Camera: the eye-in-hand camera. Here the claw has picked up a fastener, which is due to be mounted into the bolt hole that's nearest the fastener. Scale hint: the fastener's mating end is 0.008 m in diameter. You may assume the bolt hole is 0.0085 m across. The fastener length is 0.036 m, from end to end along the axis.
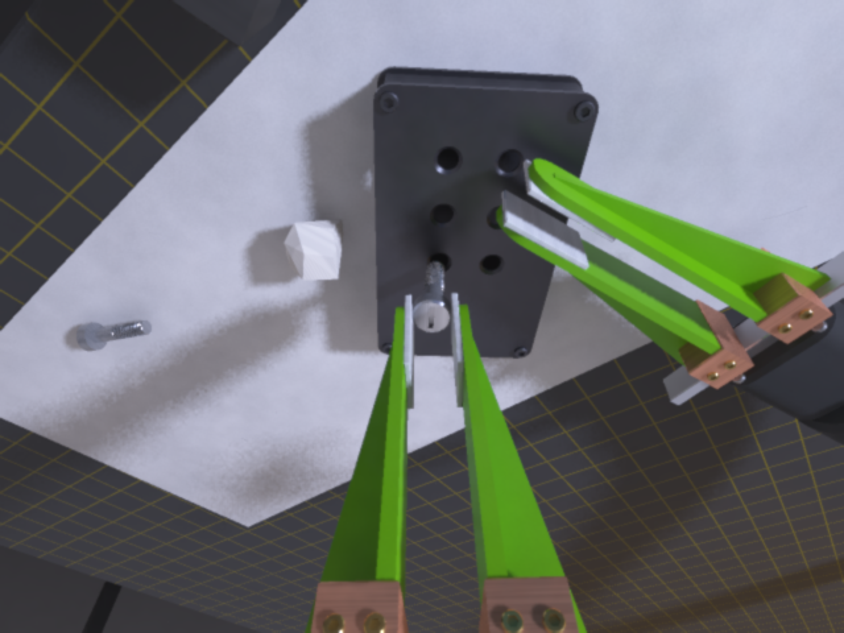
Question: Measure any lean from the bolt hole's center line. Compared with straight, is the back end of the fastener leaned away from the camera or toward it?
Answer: Toward the camera
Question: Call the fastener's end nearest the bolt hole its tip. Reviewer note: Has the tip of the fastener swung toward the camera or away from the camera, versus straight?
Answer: The tip has swung 5° away from the camera.
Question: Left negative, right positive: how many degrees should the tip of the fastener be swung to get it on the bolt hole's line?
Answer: -4°
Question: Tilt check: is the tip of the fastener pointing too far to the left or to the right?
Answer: right
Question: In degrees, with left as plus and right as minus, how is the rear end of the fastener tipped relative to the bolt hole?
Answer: +4°
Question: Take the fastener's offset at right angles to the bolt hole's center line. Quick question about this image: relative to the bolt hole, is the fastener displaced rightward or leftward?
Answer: It's displaced leftward.
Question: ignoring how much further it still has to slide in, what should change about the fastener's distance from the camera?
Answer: make it closer
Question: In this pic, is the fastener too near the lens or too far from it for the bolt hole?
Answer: Too far
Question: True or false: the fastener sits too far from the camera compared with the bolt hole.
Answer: True
